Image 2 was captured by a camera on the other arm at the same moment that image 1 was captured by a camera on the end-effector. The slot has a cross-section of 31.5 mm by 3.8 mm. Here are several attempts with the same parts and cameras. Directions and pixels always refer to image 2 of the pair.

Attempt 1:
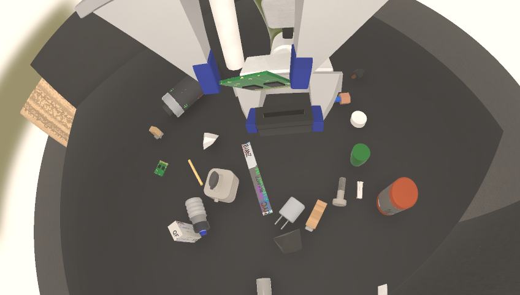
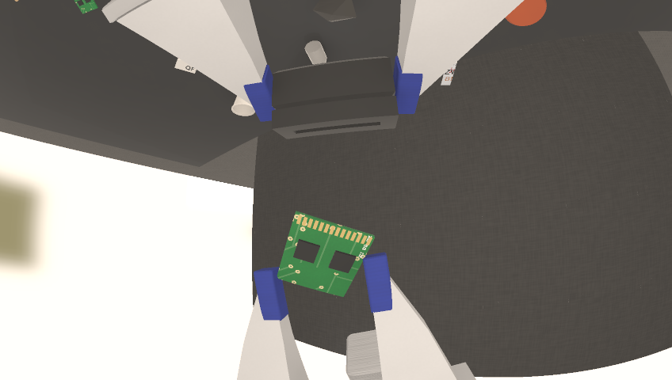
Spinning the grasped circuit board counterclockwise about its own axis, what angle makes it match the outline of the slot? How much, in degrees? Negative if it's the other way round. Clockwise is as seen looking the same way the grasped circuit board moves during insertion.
11
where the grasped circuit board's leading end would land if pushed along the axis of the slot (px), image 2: (330,128)

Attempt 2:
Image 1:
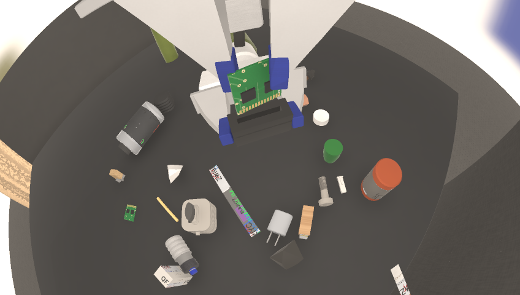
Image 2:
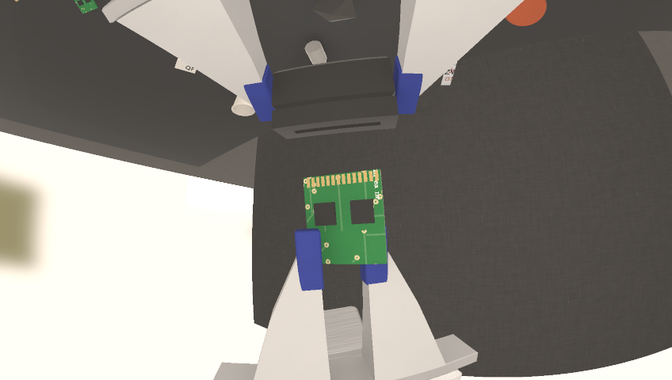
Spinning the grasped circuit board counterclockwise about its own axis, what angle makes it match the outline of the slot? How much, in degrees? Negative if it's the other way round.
-11
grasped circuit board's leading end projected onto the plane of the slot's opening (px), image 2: (337,130)
